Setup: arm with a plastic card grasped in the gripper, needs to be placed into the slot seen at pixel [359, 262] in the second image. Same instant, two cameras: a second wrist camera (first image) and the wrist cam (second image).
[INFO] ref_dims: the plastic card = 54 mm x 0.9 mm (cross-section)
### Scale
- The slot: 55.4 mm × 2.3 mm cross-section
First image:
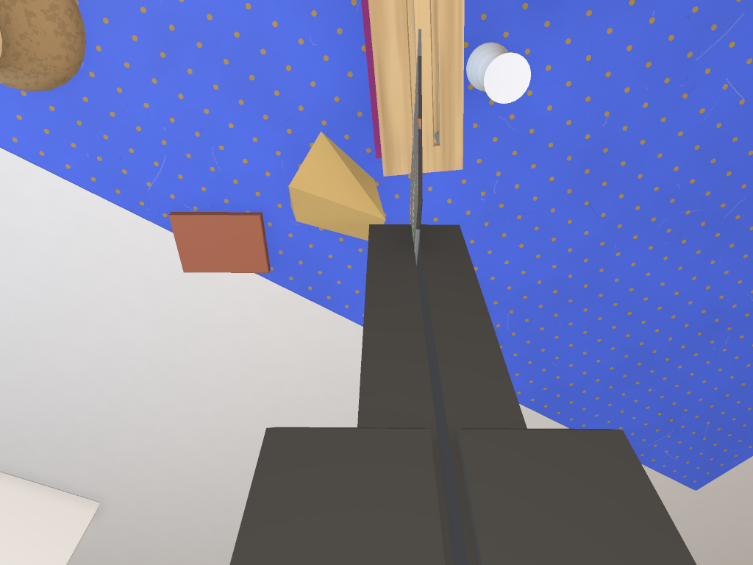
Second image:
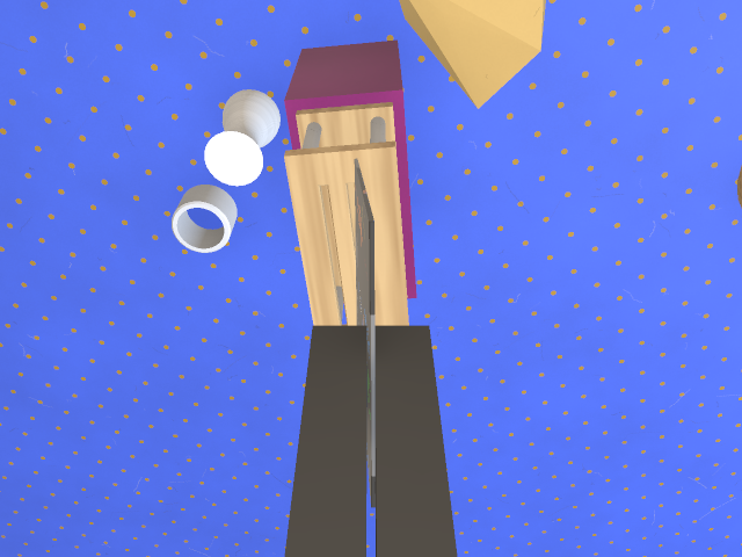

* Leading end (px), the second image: (357, 250)
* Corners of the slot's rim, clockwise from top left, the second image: (346, 184), (353, 183), (370, 329), (364, 330)
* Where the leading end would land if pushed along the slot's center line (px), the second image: (358, 231)
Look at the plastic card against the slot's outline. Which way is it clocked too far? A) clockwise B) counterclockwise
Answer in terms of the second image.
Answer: A
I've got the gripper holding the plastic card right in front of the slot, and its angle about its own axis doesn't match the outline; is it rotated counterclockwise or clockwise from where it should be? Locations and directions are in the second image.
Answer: It's rotated 5° clockwise from where it should be.
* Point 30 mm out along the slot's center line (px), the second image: (357, 319)
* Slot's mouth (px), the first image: (413, 71)
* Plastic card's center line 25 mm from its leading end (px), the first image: (414, 149)
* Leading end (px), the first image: (415, 110)
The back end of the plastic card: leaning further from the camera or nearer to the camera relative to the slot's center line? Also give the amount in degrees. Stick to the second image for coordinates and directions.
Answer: 17 degrees nearer
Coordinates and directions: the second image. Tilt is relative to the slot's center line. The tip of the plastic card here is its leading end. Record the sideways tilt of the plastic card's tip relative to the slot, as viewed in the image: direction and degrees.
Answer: Left, 2°
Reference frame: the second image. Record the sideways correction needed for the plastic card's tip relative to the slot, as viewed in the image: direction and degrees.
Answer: Right, 2°
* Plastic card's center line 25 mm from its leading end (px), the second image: (360, 274)
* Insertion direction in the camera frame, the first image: [0.00, -0.54, 0.84]
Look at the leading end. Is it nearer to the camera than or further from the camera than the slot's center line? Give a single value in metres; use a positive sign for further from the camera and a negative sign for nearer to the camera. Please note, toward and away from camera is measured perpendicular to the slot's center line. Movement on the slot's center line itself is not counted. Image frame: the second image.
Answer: -0.0115
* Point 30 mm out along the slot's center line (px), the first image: (419, 83)
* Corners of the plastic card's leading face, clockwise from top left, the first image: (418, 33), (421, 33), (413, 171), (410, 171)
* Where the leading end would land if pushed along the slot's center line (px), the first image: (413, 104)
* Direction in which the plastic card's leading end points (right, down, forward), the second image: [-0.05, -0.29, 0.96]
